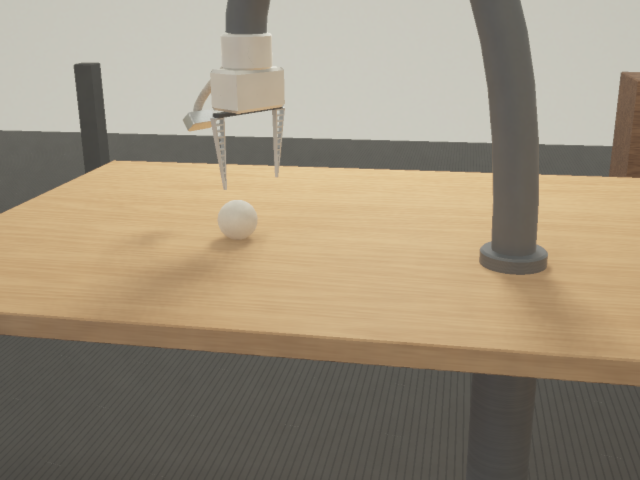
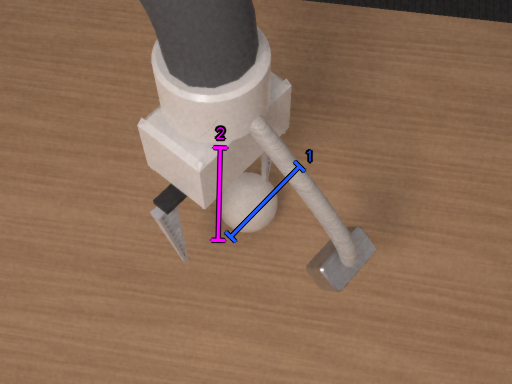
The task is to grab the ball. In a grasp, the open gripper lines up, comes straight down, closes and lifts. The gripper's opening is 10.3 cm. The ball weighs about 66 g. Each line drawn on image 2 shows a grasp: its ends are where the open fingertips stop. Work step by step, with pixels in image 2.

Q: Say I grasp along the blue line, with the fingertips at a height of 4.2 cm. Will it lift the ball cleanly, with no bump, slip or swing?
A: Open fingertips: (230, 236) and (299, 166)
Way in: clear.
The fingers overlap it by 1.4 cm from their tips.
They meet a corner or a slope.
That's too steep for friction to hold.
Answer: No
